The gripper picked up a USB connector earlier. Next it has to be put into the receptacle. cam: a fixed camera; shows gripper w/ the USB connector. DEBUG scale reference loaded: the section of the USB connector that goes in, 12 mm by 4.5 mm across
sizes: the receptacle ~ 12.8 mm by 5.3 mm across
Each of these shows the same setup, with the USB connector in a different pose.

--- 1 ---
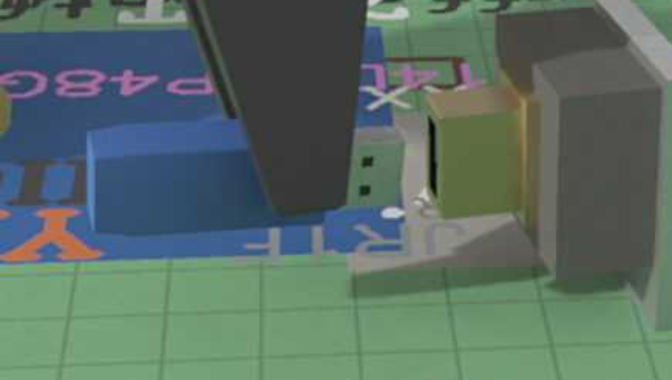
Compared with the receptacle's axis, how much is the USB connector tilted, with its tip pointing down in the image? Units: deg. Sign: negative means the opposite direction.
3
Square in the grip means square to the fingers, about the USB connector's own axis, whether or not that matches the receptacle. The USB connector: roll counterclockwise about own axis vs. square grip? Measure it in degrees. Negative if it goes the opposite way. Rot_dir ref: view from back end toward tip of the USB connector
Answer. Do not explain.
-28
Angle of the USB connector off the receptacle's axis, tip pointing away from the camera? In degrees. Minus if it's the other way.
2
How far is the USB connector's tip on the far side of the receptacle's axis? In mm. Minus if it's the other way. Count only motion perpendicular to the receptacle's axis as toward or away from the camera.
-1.9
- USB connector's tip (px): (399, 166)
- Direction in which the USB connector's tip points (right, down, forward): [0.93, -0.08, 0.35]

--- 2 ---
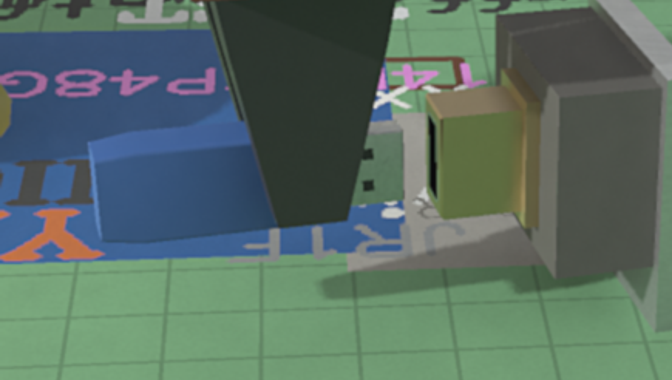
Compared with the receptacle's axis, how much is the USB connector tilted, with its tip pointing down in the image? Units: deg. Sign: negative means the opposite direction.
0
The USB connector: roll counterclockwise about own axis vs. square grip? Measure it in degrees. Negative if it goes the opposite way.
0
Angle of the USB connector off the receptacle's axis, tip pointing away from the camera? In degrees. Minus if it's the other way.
0
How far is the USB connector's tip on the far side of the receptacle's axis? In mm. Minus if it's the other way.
0.0
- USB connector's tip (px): (400, 160)
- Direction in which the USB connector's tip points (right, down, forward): [0.94, -0.13, 0.31]

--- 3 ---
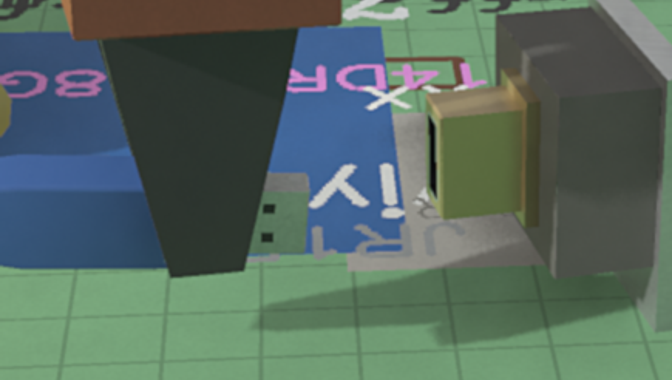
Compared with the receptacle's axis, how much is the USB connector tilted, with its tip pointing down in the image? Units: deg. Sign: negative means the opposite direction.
7
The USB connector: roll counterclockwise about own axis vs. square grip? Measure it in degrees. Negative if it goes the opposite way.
-13
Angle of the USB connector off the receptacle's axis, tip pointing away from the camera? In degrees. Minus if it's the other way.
-3
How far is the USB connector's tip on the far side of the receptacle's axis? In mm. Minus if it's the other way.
-12.5
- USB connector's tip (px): (306, 213)
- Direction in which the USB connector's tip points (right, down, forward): [0.96, -0.01, 0.26]

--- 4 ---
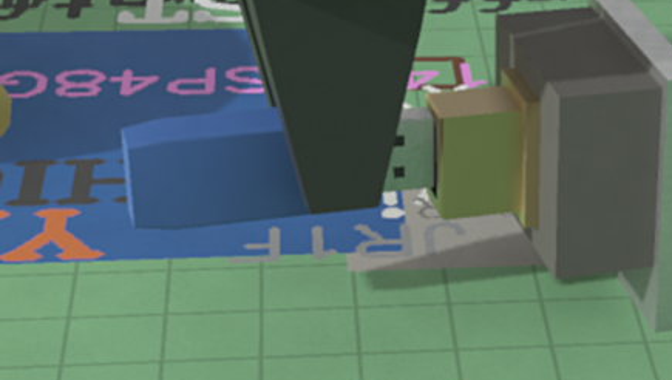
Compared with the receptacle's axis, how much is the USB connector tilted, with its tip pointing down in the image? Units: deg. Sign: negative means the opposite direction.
0
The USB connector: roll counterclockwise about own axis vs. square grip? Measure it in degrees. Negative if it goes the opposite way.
0
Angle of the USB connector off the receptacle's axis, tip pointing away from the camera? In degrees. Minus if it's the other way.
0
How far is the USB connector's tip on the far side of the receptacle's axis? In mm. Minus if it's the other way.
-0.4
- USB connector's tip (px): (431, 147)
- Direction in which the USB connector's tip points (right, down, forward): [0.94, -0.13, 0.31]

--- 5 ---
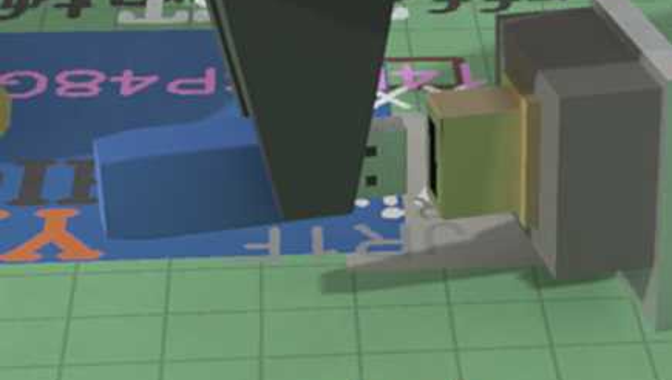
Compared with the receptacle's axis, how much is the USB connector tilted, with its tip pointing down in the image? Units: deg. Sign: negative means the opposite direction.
-1
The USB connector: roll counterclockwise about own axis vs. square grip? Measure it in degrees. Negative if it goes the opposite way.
-12
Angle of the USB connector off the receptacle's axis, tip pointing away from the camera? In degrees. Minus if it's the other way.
0
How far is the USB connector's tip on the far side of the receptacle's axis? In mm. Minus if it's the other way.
1.4
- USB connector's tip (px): (403, 154)
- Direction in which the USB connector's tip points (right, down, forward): [0.94, -0.14, 0.30]
